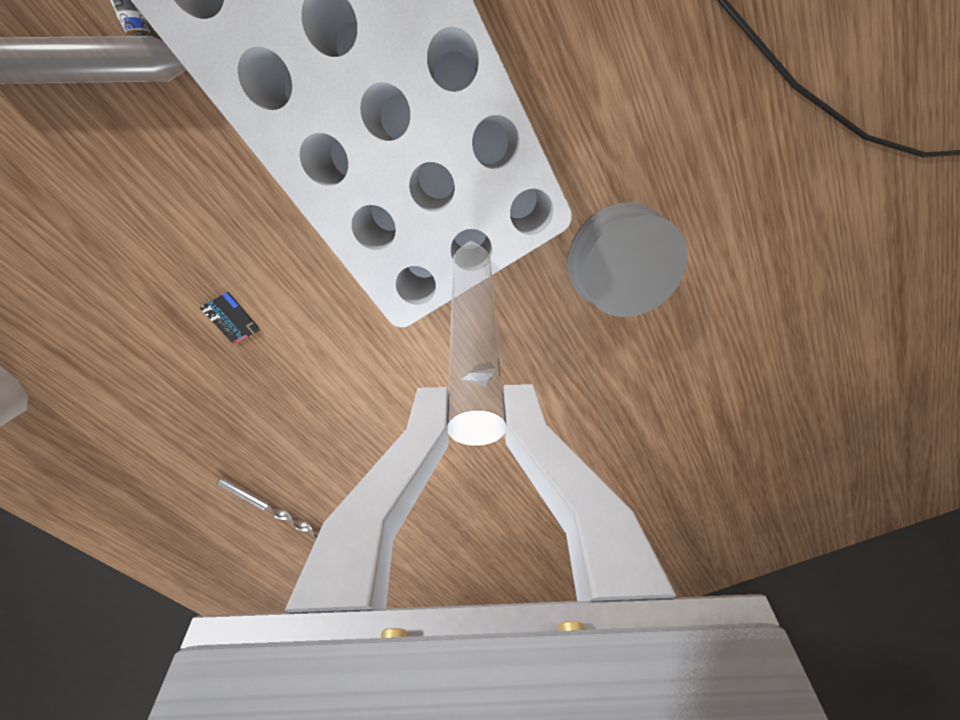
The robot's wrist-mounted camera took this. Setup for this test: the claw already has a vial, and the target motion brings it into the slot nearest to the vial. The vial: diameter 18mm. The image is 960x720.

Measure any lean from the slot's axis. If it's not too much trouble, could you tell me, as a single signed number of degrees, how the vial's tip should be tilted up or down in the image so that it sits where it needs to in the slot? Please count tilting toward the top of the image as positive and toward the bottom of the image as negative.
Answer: -16°

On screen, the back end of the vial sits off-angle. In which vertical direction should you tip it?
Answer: Up

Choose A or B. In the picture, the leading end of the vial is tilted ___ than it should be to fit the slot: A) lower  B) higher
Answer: B

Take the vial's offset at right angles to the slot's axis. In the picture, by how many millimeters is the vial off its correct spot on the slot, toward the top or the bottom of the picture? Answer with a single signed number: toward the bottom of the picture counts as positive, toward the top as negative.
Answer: -4.0 mm
